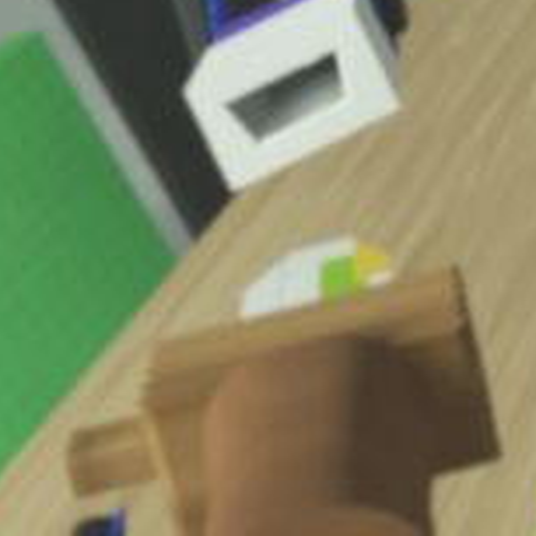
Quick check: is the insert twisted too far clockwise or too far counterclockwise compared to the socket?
clockwise
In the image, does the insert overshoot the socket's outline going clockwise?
Yes.
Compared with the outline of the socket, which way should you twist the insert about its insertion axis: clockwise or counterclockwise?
Twist it counterclockwise.
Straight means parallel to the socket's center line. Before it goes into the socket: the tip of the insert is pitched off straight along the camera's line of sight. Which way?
Toward the lens
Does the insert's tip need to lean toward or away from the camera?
It needs to lean away from the camera.
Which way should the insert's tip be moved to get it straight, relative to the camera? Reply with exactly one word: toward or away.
away
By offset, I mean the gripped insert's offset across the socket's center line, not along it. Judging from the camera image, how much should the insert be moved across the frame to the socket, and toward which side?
8 mm toward the left
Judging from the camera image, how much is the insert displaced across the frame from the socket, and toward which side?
8 mm toward the right
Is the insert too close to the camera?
No.
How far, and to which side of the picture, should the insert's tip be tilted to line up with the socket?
4° to the right
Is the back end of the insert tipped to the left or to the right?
right
